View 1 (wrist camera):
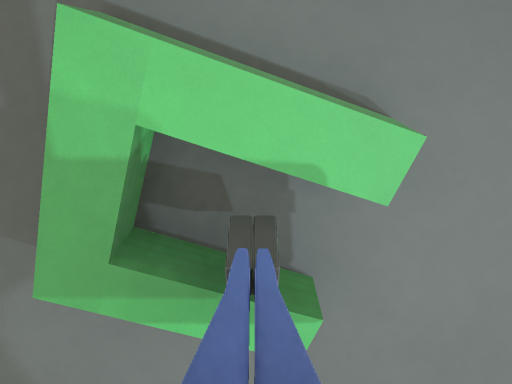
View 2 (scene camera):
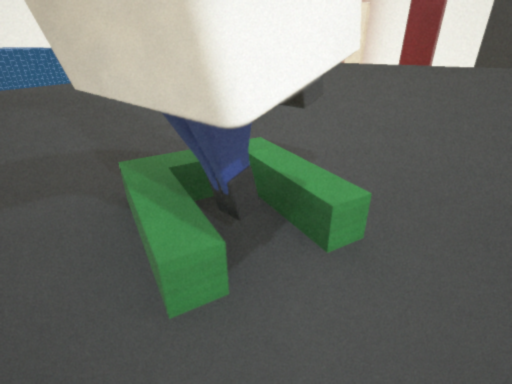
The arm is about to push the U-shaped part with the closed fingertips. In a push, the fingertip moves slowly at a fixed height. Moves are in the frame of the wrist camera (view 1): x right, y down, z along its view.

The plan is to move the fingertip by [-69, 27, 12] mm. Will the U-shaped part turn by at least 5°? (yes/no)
yes
